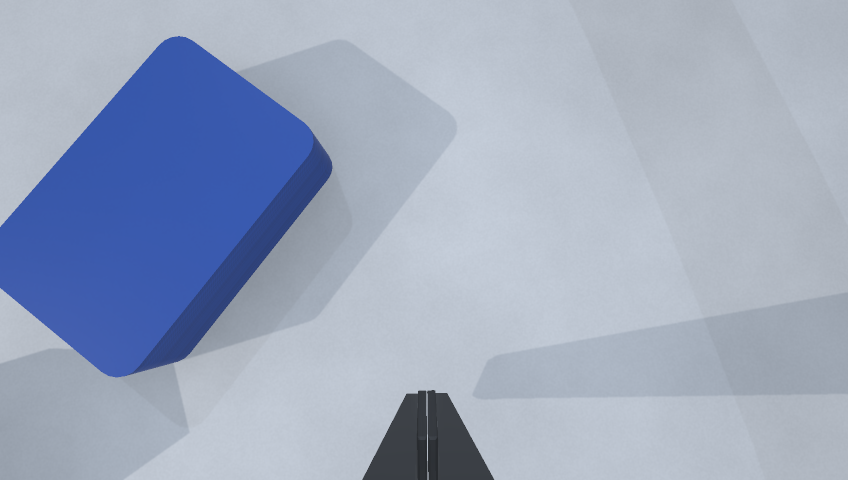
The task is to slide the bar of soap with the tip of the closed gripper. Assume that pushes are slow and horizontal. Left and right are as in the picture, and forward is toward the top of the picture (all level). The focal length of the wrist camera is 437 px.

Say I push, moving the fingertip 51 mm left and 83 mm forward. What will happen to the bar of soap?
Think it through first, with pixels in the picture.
The push goes from (427, 408) to (247, 107).
In the picture, it goes mostly up.
The center of mass is at (175, 207).
The push's line passes right of the center of mass.
Pushing up, right of the center of mass, turns it counterclockwise.
Answer: It slides, and turns counterclockwise by about 35° (seen from above).

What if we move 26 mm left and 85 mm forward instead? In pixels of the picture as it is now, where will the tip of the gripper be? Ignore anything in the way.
(334, 100)

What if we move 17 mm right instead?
(492, 408)

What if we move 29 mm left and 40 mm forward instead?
(320, 257)

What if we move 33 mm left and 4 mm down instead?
(304, 404)
